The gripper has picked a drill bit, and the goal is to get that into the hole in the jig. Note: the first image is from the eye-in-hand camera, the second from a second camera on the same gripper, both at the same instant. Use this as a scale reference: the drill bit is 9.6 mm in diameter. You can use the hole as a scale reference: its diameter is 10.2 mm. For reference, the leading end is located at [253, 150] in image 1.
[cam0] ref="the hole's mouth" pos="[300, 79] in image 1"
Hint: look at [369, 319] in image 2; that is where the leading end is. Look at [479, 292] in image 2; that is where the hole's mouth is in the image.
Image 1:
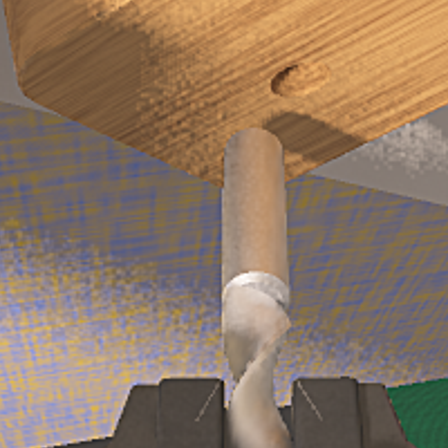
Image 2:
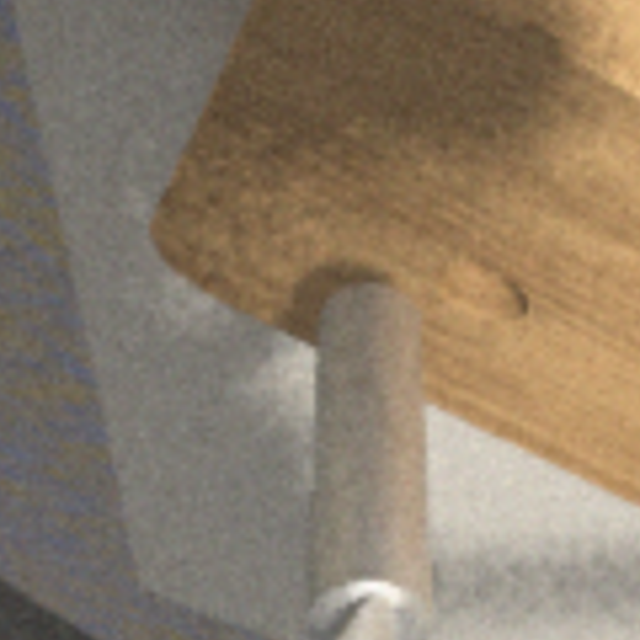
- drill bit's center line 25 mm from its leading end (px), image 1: [255, 245]
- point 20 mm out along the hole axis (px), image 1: [328, 192]
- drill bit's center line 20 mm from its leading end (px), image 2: [369, 467]
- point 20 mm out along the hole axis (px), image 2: [410, 472]
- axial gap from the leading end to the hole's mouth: 9.4 mm
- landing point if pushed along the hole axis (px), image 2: [404, 235]
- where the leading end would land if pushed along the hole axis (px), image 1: [241, 98]
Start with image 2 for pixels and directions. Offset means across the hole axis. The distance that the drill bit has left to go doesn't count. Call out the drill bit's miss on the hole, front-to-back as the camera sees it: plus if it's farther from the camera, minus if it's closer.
-5.2 mm
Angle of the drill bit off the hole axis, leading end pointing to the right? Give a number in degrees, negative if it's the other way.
-14
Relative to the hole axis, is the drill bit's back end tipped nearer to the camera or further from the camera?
nearer
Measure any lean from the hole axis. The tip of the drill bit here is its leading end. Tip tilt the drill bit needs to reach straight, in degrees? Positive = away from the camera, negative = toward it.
-29°
